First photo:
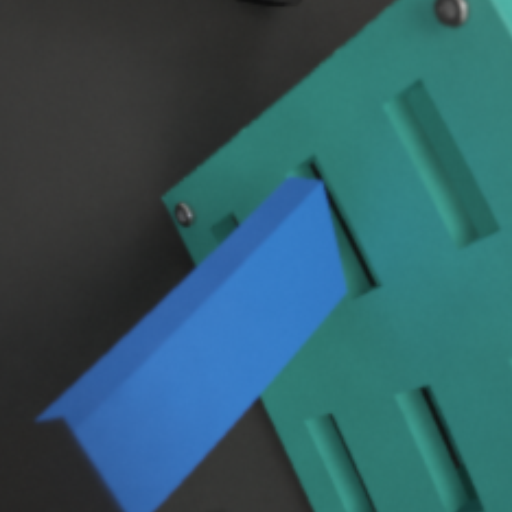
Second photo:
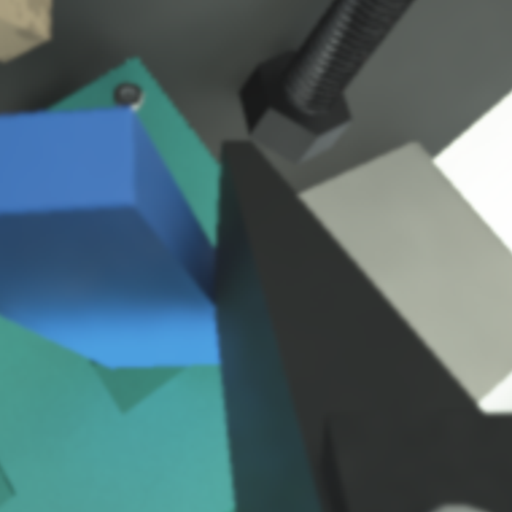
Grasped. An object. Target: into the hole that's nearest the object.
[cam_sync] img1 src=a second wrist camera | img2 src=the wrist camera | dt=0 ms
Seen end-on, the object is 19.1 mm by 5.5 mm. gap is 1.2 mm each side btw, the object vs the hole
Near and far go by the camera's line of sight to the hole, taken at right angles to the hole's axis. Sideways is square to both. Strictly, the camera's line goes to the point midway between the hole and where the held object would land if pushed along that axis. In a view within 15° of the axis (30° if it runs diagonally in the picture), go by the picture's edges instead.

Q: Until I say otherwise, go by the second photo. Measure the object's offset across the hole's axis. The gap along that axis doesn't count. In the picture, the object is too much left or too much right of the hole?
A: Too much right
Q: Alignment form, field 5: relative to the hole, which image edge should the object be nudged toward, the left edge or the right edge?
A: Left edge
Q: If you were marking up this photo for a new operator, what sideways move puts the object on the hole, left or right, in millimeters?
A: Left, 1.4 mm
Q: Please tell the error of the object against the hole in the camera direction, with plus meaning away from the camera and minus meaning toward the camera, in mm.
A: -1.0 mm
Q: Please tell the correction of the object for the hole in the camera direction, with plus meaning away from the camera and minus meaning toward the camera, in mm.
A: +1.0 mm
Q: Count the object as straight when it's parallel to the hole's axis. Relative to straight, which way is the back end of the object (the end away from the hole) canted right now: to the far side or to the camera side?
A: Camera side
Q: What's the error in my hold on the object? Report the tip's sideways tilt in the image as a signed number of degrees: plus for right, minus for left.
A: 9°
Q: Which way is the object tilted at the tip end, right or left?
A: Right
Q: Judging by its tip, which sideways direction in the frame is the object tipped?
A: Right
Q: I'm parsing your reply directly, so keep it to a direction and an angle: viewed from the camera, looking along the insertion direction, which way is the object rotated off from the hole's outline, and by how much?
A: clockwise 34°
